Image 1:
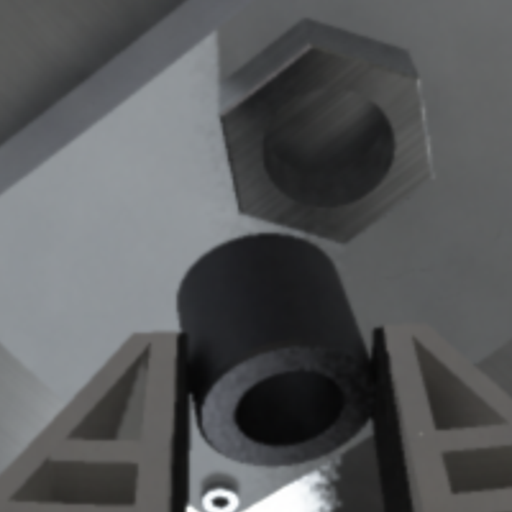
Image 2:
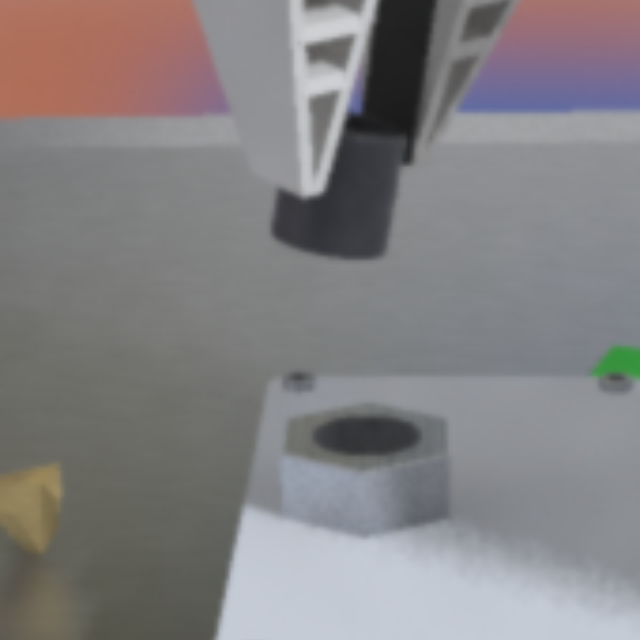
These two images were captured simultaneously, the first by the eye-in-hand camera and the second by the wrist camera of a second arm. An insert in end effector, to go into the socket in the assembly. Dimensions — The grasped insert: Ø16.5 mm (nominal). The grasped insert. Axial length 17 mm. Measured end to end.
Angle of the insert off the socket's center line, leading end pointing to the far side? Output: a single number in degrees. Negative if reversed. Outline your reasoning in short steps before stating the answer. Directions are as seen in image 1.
If it were straight, the insert would be seen about 32° from end-on
It's seen about 40° from end-on
Its back end leans 40 - 32 = 8° to the far side, so its leading end points to the near side
So: -8

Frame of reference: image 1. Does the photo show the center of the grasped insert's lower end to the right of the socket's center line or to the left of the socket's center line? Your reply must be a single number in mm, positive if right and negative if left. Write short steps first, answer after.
Leading end at (258, 297), socket at (328, 149)
Gap along the axis ≈ 32.4 mm
Pushed straight in, it lands at (251, 163)
Its miss has a component of 78.3 px left
Scale that way ≈ 8.02 px/mm
Offset = 78.3 / 8.02 = 9.8 mm
So: -9.8

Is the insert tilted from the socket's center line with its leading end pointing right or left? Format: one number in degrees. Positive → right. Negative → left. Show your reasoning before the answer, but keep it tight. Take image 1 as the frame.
Leading end at (258, 297)
10 mm back along its center line: (276, 362)
If it were straight, that would be at (261, 352)
The difference has a component of 13.1 px right
At about 10.91 px/mm, that's 13.1 / 10.91 = 1.2 mm
Its back end leans asin(1.2 / 10) = 7° that way, so its leading end points left
So: -7

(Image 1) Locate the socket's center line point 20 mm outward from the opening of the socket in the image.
(344, 223)

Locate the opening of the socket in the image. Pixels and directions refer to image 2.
(366, 435)

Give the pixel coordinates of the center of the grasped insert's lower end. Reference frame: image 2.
(328, 241)

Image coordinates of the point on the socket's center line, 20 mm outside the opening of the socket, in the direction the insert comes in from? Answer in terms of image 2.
(365, 307)

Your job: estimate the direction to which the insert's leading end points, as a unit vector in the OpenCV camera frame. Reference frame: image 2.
[-0.18, 0.88, 0.44]

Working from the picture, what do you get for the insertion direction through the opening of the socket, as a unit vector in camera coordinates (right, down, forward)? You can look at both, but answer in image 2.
[0.01, 0.89, 0.46]

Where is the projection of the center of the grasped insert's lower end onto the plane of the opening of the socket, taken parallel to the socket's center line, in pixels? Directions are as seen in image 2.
(332, 456)
